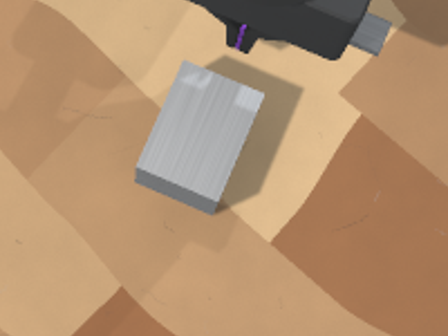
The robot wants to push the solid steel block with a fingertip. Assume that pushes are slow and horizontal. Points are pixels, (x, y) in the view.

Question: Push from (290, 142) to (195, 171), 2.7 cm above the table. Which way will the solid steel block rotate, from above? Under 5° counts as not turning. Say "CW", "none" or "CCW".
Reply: CW
